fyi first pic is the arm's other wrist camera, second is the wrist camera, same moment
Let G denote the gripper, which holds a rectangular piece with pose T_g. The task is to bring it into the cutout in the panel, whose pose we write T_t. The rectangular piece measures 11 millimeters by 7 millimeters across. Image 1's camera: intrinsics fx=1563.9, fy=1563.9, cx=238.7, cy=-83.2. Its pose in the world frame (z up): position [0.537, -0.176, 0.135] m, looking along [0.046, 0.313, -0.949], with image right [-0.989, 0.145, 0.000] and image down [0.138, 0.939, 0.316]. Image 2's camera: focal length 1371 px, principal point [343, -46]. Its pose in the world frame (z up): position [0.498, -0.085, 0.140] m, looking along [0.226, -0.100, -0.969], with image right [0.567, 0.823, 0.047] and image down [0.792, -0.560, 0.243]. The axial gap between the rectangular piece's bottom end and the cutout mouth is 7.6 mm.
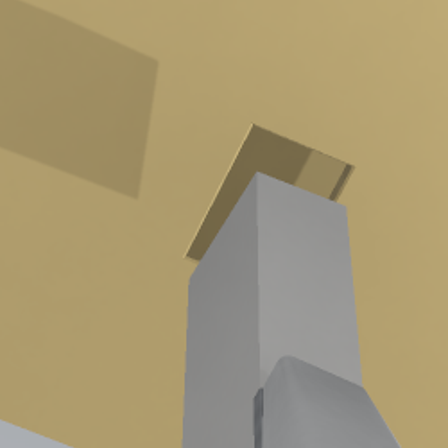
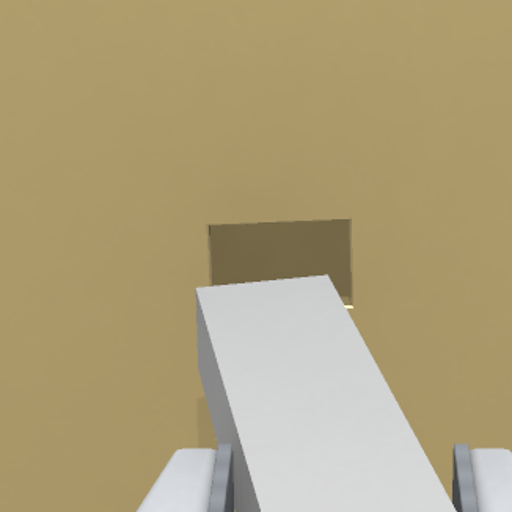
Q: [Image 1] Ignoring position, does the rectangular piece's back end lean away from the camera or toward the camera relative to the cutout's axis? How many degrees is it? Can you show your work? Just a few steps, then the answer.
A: If it were straight, the rectangular piece would be seen about 30° from end-on
It's seen about 41° from end-on
Its back end leans 41 - 30 = 11° away from the camera, so its tip points toward the camera
=> Away, 11 degrees
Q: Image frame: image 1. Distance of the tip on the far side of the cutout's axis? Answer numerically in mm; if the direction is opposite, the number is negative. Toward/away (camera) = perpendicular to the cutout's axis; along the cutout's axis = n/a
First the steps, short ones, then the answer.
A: Image 1: tip at [266, 243], cutout at [268, 212]
Image 2: tip at [263, 321], cutout at [280, 267]
Let g be the gap along the axis, d the offset away from image 1's camera, and s the offset to the right in image 1
s ≈ -0.2 mm
In image 1 it looks 2.1 mm out along the axis: 0.49 g + 0.87 d = 2.1
In image 2 it looks 4.4 mm out along the axis: 0.45 g - 0.43 d - 0.78 s = 4.4
Solving: g = 7.6 mm, d = -1.9 mm
=> -1.9
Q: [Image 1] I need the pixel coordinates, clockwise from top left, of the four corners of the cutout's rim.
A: [252, 125], [352, 167], [282, 296], [185, 257]
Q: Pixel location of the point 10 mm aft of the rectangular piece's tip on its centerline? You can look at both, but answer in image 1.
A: [268, 345]
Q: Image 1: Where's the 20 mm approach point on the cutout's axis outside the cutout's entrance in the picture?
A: [273, 367]
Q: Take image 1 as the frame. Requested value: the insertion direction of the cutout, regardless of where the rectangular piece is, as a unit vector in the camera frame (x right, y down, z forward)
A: [0.00, -0.32, 0.95]
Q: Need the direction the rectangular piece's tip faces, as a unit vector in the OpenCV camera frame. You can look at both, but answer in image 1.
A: [0.00, -0.49, 0.87]
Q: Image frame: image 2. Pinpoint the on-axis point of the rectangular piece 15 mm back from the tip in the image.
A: [296, 407]
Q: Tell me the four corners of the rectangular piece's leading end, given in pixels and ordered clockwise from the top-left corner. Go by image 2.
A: [195, 287], [327, 274], [328, 353], [198, 368]
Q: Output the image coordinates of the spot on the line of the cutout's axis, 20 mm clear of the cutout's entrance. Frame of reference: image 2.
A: [281, 392]
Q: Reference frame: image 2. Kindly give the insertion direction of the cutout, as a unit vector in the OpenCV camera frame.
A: [-0.05, -0.24, 0.97]
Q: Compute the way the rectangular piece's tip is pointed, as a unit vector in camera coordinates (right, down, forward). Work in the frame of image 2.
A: [-0.22, -0.15, 0.96]
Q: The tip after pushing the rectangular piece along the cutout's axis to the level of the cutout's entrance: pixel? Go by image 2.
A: [264, 278]
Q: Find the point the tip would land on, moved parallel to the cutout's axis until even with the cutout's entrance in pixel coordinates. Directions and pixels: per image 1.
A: [264, 191]
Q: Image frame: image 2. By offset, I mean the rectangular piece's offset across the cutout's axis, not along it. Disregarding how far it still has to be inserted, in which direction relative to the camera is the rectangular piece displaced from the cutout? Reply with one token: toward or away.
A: away
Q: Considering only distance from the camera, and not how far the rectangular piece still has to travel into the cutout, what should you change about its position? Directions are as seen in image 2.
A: Move it closer to the camera
